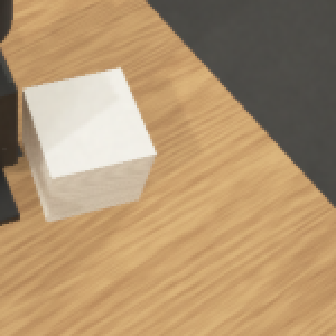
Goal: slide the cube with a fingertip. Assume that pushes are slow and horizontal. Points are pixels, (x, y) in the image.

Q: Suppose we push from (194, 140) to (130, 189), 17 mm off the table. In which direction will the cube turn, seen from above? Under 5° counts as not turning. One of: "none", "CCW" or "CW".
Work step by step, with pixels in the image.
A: In the image, it goes mostly left.
The center of mass is at (83, 146). Projected to the push's height, it's at (81, 153).
The push's line passes below the center of mass.
Pushing left, below the center of mass, turns it clockwise.
Answer: CW
